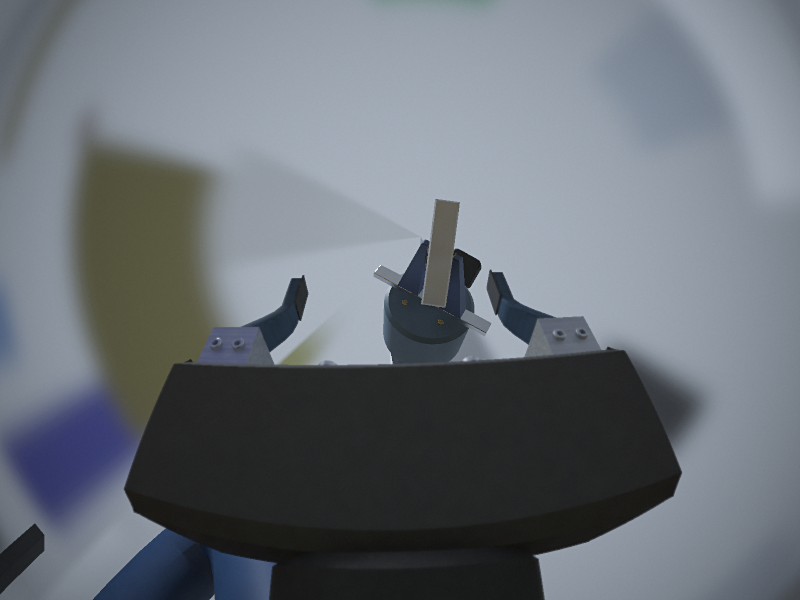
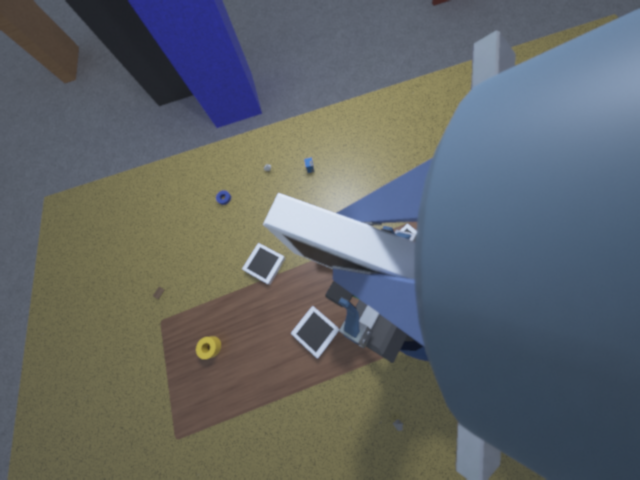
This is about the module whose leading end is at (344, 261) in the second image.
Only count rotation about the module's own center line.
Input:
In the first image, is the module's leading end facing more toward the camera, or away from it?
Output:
toward
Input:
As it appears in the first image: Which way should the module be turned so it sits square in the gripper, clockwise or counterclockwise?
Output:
clockwise
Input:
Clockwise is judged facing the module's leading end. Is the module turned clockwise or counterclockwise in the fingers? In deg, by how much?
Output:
18.2° counterclockwise
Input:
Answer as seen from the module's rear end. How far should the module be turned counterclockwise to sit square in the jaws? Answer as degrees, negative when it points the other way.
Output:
18.2
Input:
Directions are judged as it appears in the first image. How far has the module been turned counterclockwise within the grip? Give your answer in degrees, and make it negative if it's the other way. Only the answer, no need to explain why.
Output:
18.2
